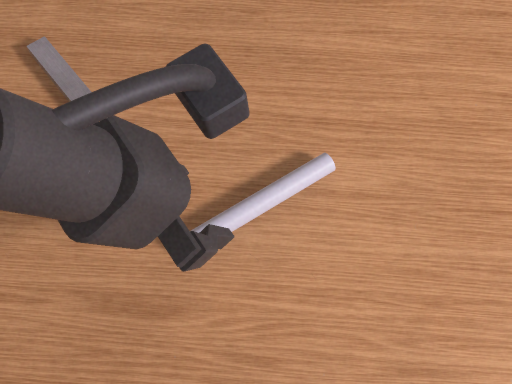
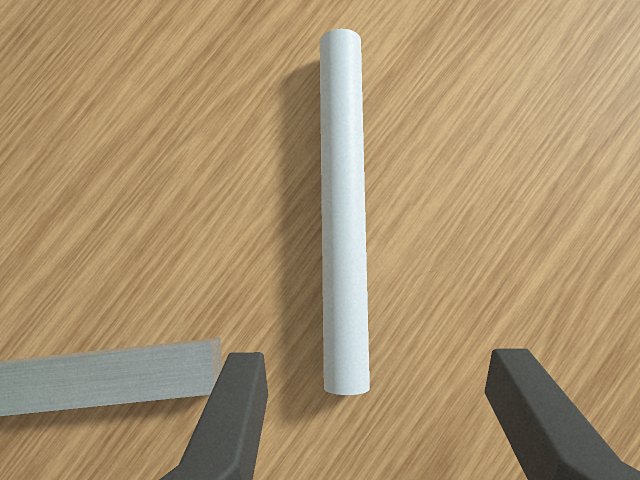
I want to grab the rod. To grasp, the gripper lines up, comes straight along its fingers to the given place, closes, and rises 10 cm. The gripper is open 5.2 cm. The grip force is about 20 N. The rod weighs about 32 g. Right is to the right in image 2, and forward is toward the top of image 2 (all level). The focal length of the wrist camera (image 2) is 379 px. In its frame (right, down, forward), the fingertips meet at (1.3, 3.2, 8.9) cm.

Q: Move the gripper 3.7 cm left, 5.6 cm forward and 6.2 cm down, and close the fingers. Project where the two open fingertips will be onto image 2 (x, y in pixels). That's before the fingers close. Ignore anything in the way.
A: (205, 201) and (329, 197)

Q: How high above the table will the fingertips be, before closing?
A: 0.7 cm

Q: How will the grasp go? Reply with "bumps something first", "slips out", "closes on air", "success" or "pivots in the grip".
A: bumps something first
